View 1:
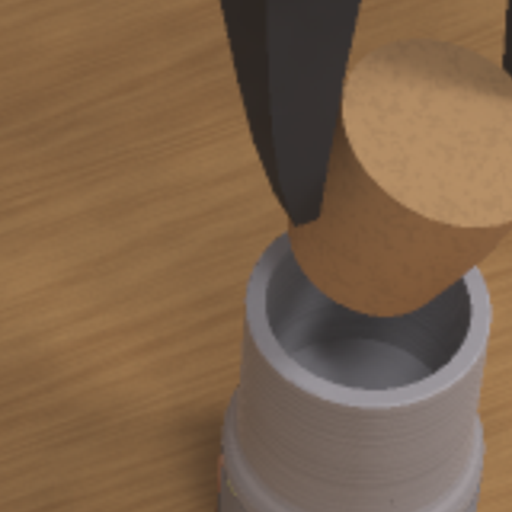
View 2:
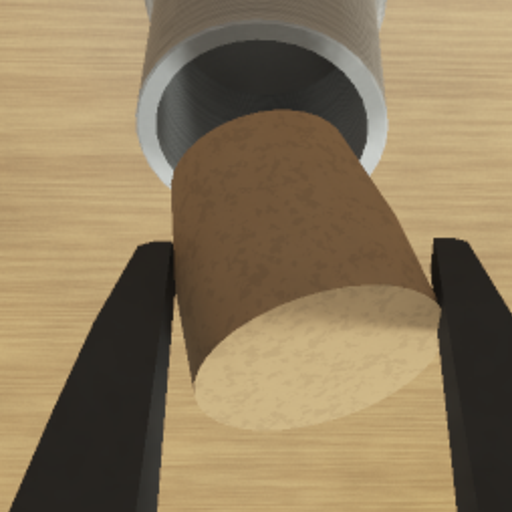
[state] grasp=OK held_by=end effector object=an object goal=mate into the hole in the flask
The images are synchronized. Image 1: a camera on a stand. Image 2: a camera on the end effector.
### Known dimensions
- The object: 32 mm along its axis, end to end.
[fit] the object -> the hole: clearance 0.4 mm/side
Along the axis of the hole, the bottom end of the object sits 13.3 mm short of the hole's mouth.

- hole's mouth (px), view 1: [368, 305]
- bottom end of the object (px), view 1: [366, 243]
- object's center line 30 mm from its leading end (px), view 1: [442, 139]
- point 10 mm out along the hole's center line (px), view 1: [372, 267]
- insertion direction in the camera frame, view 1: [0.05, 0.62, 0.78]
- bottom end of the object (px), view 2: [260, 175]
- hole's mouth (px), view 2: [262, 131]
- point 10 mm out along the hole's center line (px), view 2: [261, 173]
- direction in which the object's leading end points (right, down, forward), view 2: [-0.28, -0.81, 0.52]
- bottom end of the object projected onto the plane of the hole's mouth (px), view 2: [262, 118]
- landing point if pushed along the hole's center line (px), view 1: [361, 294]
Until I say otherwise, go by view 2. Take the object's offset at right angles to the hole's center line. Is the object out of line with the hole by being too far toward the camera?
Yes
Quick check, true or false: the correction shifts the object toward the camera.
False
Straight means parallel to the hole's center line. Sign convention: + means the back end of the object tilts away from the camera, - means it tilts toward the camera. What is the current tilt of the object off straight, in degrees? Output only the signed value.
+9.8
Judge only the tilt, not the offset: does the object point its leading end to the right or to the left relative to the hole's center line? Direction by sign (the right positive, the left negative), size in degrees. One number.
-15.4
